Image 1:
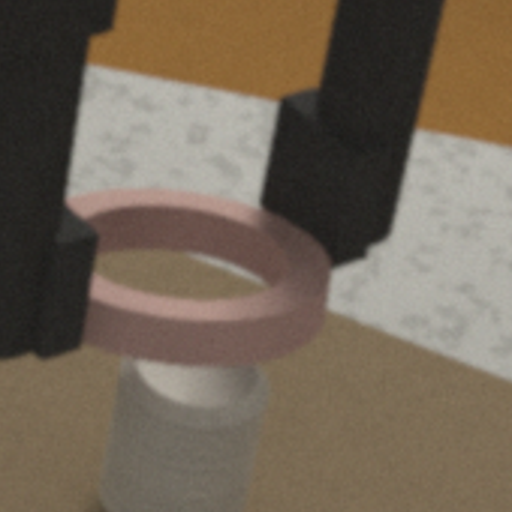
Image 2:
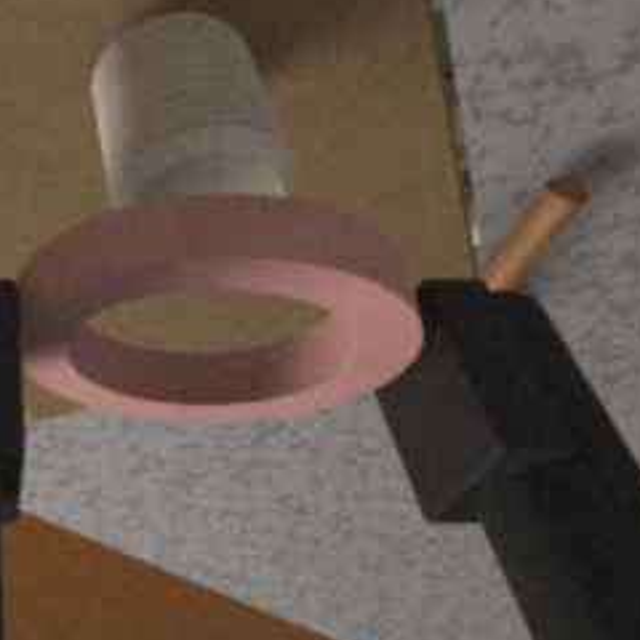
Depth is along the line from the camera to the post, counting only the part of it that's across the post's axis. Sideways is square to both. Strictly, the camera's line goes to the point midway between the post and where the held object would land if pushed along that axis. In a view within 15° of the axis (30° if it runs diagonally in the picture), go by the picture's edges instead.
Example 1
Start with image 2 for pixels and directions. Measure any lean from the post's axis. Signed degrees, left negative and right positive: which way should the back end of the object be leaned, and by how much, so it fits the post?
+8°
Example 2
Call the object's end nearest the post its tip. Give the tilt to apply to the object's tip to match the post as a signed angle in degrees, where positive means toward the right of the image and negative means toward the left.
-8°
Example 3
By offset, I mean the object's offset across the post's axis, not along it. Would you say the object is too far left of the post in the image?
Yes
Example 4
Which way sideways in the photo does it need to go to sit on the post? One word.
right
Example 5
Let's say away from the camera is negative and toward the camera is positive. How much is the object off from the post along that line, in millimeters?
-7 mm
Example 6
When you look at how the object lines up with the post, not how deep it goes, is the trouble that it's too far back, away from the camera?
Yes
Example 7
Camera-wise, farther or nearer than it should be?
Farther
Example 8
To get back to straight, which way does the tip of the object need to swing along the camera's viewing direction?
Away from the camera
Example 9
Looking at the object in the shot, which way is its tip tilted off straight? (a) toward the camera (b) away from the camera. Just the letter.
a
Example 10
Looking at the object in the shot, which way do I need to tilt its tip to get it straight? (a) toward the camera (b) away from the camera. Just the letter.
b
